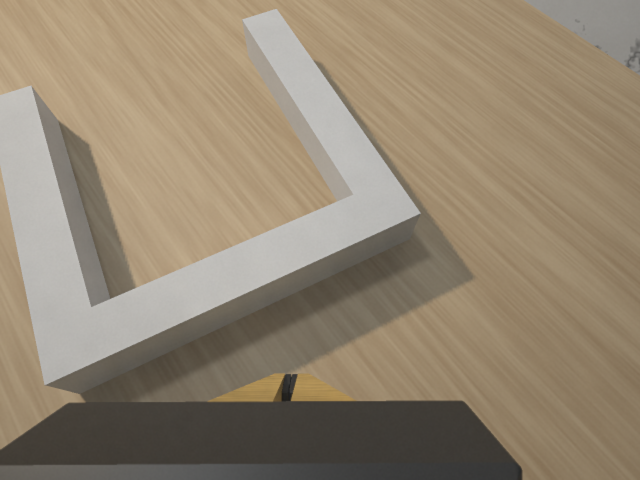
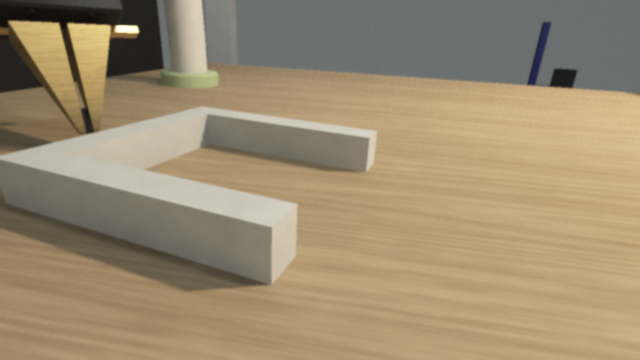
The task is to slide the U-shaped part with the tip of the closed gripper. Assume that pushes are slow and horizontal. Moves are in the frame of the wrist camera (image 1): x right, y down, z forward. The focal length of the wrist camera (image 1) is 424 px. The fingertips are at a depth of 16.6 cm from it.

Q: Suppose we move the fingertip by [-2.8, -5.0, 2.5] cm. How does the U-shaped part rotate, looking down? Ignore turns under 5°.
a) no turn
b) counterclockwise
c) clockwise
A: a

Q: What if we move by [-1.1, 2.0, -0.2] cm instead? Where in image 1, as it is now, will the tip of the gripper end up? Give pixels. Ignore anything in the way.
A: [262, 432]

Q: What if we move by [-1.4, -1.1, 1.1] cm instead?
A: [261, 344]

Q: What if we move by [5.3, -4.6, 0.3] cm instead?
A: [425, 260]
